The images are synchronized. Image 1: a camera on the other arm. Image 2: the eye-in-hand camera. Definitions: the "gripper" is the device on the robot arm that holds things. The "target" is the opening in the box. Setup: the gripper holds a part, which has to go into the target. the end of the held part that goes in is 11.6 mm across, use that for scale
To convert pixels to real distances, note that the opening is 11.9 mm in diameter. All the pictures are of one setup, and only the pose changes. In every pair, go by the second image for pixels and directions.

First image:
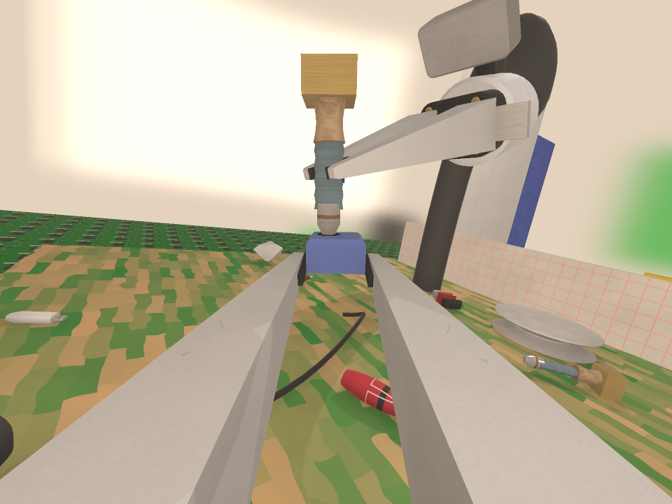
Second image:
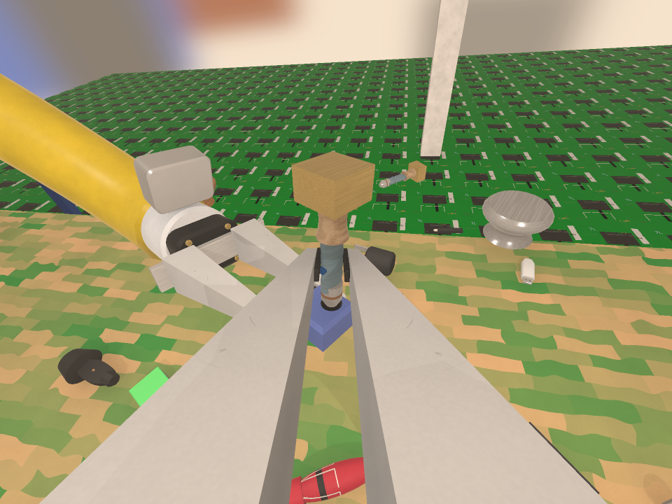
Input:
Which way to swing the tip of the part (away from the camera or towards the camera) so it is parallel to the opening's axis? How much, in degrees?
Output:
0°

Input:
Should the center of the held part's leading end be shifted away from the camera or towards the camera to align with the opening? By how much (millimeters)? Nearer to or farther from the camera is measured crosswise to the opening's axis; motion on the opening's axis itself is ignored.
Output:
0.0 mm

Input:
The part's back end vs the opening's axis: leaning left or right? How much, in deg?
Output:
0°

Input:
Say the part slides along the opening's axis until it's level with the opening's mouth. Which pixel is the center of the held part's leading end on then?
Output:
x=331, y=302

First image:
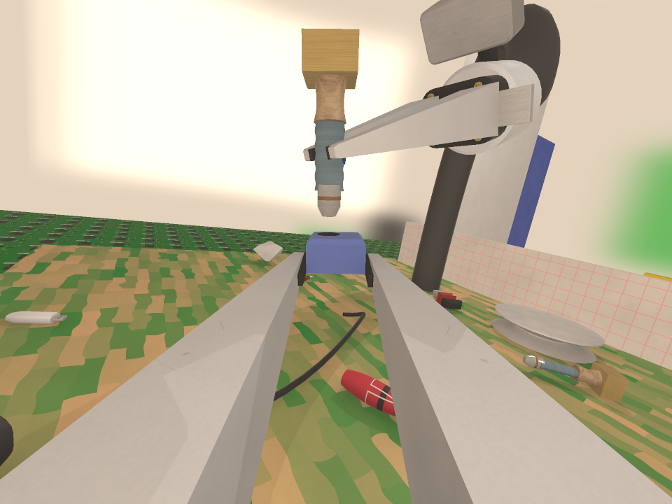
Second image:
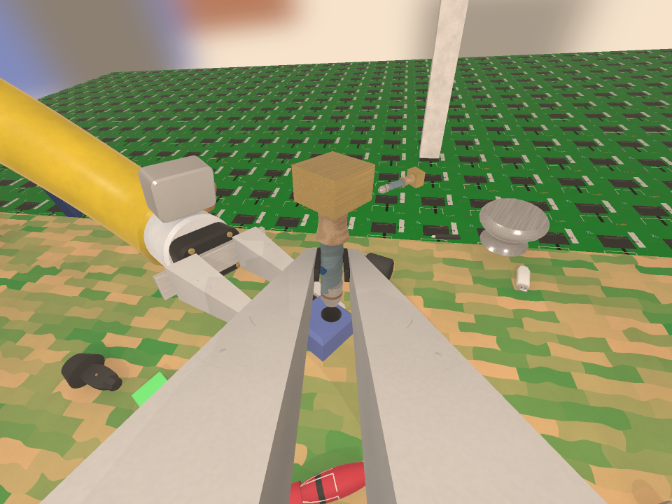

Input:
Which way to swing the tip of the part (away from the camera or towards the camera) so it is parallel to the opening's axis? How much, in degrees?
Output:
0°

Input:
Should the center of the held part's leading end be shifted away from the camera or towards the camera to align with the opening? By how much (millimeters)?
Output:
0.0 mm

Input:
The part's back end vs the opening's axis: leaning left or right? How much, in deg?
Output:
0°

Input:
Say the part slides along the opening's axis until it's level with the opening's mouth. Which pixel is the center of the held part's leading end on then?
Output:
x=331, y=314

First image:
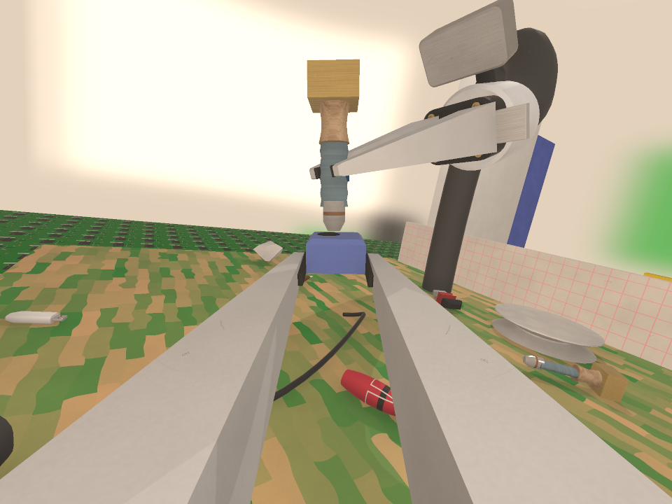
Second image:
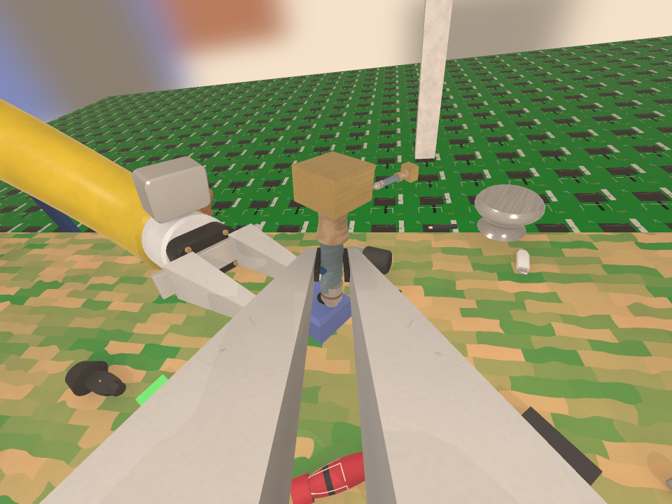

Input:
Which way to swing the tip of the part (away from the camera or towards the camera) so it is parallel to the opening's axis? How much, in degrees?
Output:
towards, 2°

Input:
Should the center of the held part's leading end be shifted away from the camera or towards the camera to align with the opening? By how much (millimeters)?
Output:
away, 5.8 mm

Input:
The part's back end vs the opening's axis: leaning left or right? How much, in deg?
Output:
right, 3°

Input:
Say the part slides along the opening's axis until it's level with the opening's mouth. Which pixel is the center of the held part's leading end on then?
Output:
x=331, y=304

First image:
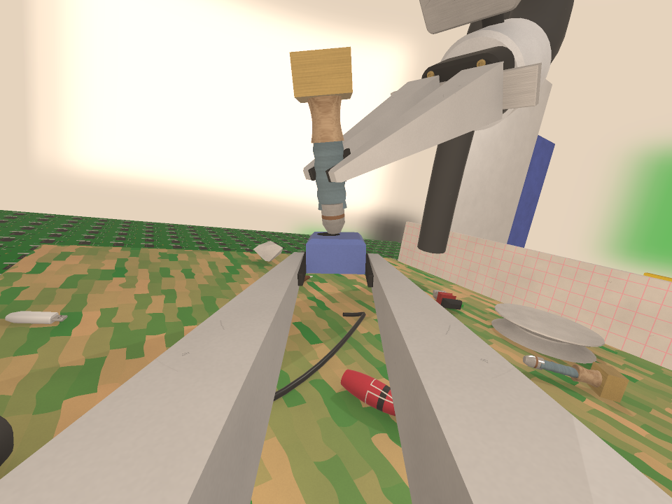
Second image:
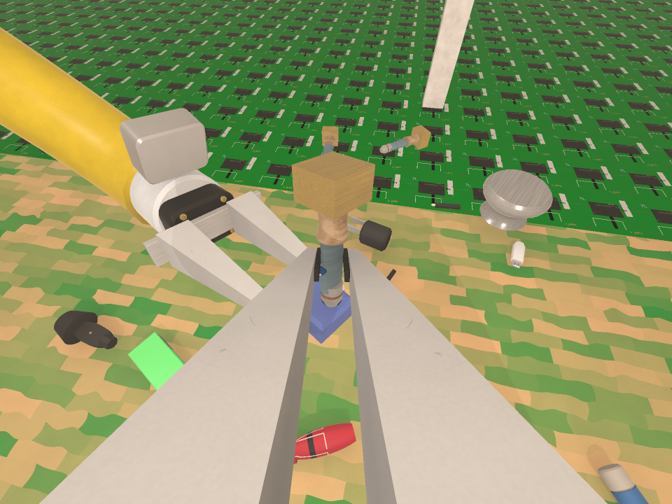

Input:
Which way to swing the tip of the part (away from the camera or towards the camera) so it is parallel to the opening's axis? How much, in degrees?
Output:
away, 10°

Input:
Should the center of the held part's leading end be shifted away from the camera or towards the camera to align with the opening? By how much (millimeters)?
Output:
away, 3.9 mm

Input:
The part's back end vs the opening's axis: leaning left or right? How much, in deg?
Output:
left, 4°

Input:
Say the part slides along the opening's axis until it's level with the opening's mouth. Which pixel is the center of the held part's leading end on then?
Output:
x=331, y=303

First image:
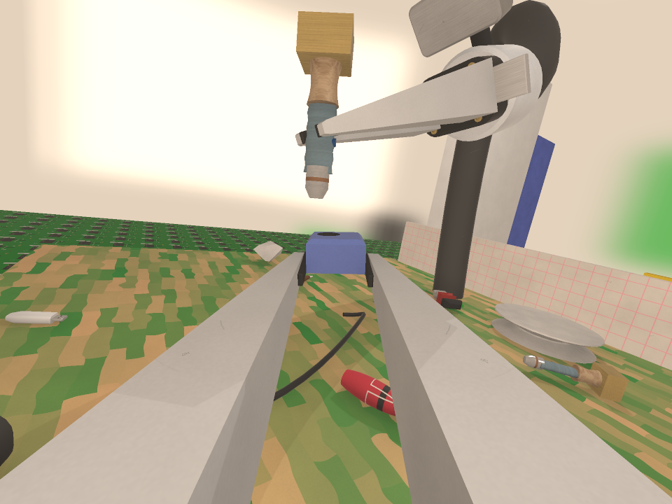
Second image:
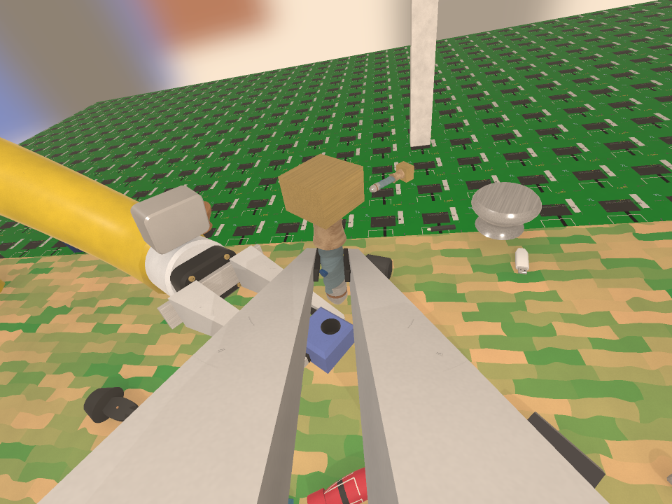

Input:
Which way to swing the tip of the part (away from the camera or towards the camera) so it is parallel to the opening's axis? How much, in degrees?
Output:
towards, 5°

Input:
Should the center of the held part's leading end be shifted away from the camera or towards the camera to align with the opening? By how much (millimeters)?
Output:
towards, 3.2 mm

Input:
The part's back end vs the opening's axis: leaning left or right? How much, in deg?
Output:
0°

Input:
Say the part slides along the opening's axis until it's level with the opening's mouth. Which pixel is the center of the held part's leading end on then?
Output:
x=340, y=320

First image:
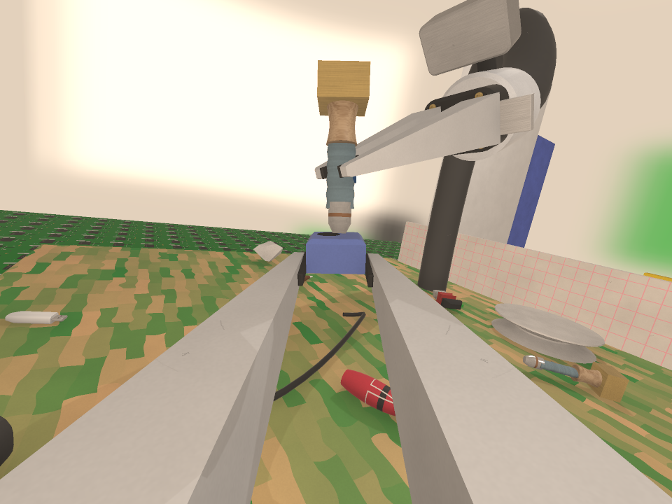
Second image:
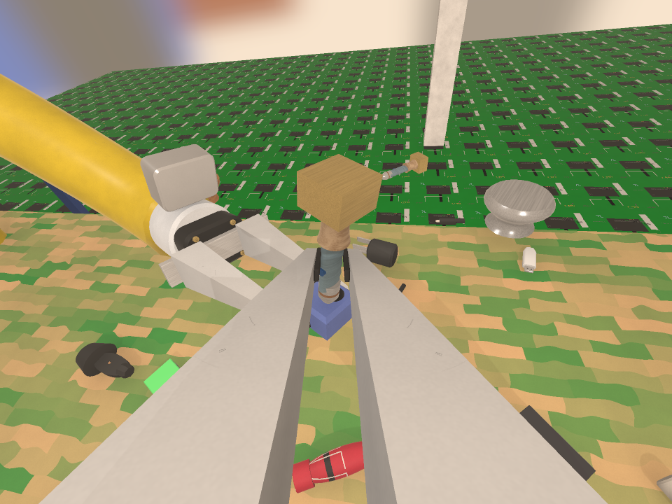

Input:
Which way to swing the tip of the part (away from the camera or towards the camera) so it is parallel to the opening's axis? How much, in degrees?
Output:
towards, 6°

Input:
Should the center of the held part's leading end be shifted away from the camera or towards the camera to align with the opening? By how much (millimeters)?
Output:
away, 4.1 mm

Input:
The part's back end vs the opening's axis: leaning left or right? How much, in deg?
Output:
right, 5°

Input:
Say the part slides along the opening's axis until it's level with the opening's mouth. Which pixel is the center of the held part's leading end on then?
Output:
x=328, y=299
